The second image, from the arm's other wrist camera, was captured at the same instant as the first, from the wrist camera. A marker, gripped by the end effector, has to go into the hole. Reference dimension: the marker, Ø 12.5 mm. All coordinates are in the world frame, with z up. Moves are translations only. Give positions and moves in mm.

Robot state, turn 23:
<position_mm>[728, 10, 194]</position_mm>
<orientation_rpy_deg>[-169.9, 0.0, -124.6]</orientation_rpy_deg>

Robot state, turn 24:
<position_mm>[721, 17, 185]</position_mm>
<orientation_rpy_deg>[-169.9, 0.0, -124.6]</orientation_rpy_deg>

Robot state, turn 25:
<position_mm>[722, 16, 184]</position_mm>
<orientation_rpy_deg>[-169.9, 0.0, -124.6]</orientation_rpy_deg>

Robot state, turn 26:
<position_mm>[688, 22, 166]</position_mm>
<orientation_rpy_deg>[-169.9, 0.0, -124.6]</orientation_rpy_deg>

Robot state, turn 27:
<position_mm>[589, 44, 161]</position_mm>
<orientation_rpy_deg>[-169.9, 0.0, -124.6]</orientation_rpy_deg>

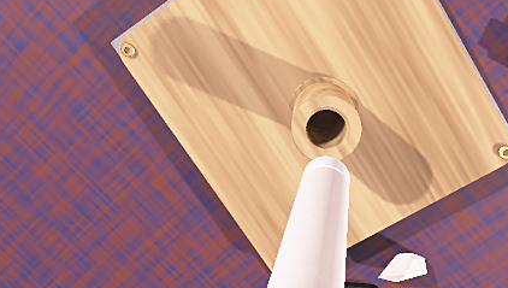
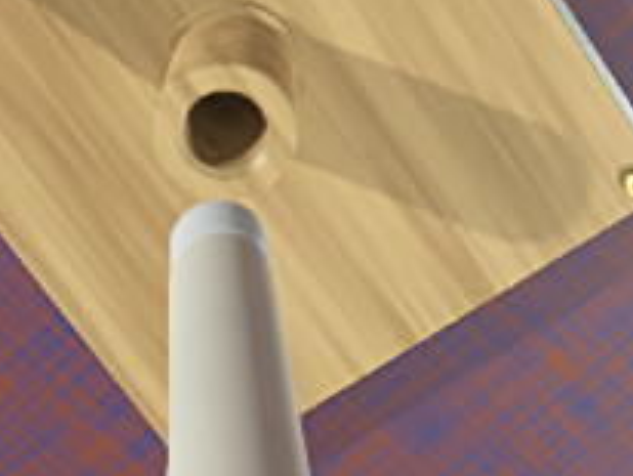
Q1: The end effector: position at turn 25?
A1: [722, 16, 184]

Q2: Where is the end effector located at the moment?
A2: [589, 44, 161]

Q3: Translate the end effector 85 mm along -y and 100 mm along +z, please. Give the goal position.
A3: [589, -41, 261]
